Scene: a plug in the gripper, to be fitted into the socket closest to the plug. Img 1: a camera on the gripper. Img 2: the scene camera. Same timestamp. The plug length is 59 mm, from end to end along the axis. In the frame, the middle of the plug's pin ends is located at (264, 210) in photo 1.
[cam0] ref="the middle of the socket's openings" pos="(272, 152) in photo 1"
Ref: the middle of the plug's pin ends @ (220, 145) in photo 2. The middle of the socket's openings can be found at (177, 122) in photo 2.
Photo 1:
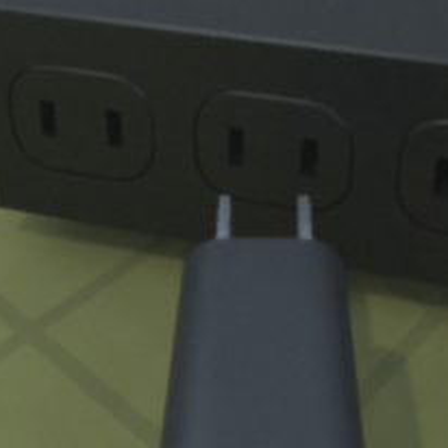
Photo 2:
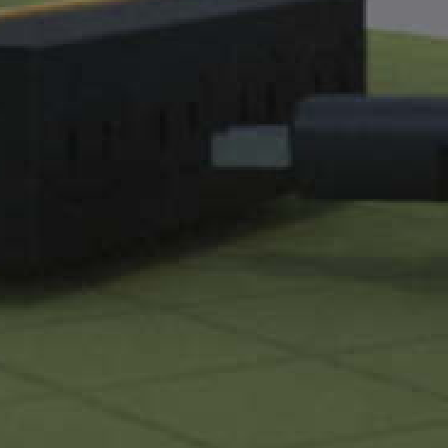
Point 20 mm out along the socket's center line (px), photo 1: (240, 229)
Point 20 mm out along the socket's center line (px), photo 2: (261, 128)
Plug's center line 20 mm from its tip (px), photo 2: (313, 147)
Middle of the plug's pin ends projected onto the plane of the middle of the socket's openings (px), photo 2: (180, 142)
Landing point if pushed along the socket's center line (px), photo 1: (277, 175)
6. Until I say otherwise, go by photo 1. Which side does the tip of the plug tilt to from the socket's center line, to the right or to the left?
Left
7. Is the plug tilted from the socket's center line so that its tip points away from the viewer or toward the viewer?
Away
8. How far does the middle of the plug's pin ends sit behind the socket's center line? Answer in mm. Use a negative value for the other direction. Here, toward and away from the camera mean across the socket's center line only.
4
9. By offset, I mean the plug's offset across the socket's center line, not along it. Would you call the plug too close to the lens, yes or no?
No
